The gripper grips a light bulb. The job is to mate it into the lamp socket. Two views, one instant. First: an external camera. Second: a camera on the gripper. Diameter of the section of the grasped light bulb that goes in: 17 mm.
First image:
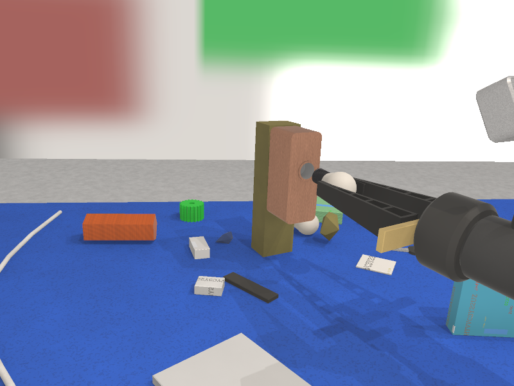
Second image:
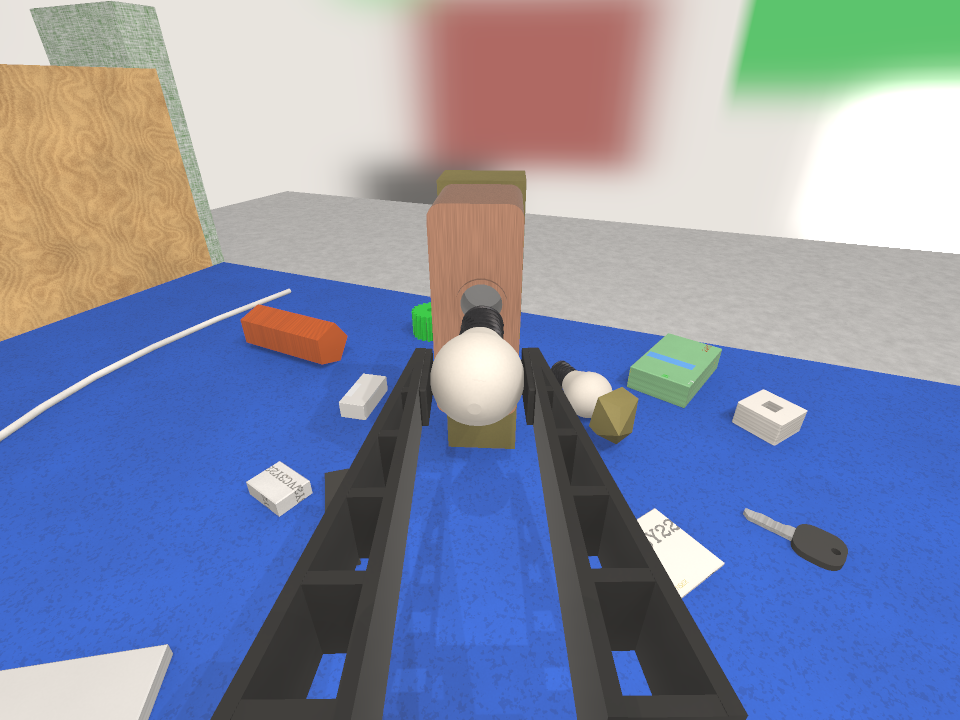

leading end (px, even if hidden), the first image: (318,175)
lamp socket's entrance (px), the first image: (307,171)
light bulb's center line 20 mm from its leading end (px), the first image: (329,182)
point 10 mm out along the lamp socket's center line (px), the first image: (312,173)
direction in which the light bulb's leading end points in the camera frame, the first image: [-0.47, -0.36, 0.80]
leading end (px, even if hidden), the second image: (482,323)
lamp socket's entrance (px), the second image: (481,304)
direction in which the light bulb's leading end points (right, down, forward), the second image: [0.05, -0.57, 0.82]
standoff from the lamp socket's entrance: 17.5 mm
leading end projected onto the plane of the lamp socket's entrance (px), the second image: (485,305)
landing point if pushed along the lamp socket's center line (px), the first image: (308,171)

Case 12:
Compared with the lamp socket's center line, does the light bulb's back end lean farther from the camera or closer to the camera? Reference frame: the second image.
farther

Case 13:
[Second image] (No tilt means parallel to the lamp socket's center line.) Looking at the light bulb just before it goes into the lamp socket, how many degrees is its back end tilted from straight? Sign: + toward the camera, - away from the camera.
-5°

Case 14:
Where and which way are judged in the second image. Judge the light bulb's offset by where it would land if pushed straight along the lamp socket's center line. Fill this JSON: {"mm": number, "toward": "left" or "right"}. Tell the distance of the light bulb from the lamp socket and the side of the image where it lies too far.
{"mm": 1.6, "toward": "right"}

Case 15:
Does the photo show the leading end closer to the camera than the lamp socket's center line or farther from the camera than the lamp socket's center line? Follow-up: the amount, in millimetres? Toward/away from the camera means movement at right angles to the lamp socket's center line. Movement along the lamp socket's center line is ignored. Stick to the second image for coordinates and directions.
0.5 mm farther

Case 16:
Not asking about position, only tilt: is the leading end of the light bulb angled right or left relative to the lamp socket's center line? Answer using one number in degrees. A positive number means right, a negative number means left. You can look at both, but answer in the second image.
-1
